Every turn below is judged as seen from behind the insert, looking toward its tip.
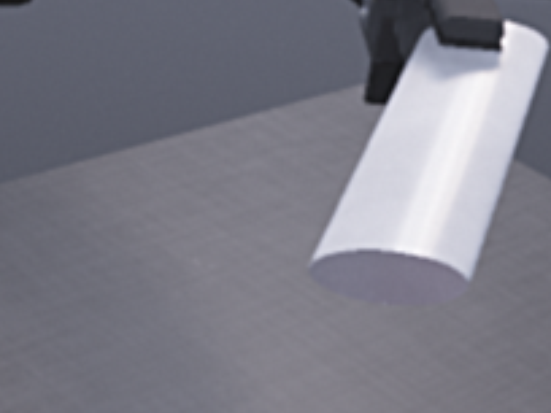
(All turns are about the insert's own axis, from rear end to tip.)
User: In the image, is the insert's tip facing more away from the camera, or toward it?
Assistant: toward
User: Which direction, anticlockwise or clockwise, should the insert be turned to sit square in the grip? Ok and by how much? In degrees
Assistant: anticlockwise, 12°
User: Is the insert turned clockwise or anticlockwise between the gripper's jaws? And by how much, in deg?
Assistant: clockwise, 12°
